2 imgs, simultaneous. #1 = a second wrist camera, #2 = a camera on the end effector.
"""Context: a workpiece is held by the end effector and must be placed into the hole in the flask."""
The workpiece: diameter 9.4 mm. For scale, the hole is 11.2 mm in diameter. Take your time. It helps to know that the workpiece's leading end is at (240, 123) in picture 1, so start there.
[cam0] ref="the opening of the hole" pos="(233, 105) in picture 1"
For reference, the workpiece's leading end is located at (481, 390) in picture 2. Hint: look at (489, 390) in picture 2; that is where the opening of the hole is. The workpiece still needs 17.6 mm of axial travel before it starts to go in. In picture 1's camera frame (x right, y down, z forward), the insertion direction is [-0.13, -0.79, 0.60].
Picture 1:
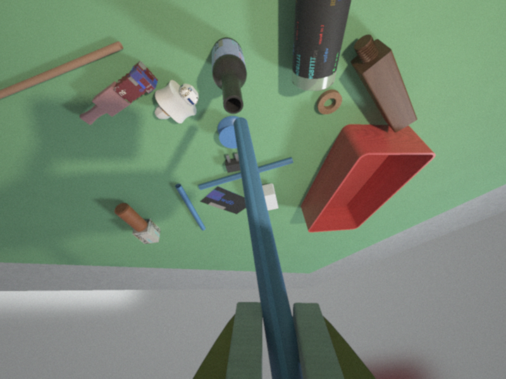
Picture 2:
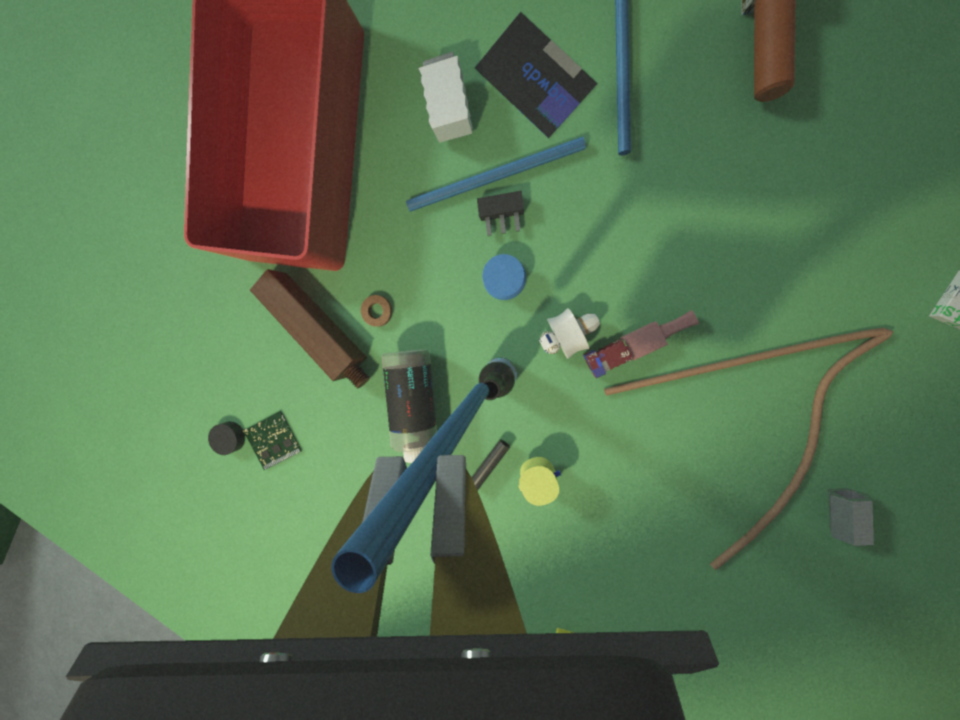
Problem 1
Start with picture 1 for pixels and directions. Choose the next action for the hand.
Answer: Swing the workpiece's rear end 3° away from the viewer, pivoting on its tip. Move the workpiece 3 mm to the left and 3 mm toward the viewer. Then push it straight in.
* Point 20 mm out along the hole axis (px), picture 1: (235, 122)
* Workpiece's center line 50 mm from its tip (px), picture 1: (251, 178)
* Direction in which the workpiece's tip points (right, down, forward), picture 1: [-0.15, -0.75, 0.64]
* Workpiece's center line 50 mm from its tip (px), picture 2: (463, 415)
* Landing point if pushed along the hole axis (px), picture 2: (484, 385)
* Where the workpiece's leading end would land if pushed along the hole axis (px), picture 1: (238, 108)
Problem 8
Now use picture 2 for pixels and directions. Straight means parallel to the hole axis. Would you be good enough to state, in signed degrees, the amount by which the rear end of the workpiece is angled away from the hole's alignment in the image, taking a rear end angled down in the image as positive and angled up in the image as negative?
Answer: +3°
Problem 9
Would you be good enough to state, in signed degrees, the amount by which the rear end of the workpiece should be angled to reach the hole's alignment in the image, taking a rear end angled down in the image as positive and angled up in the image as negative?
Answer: -3°
